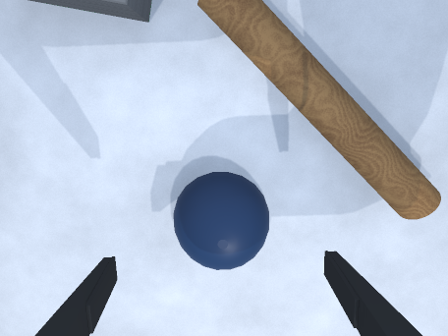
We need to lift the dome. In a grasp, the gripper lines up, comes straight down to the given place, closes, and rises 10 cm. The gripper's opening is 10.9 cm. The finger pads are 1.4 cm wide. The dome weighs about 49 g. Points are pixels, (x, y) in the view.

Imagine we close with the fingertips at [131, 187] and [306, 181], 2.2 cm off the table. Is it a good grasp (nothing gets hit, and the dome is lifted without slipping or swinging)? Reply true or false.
false
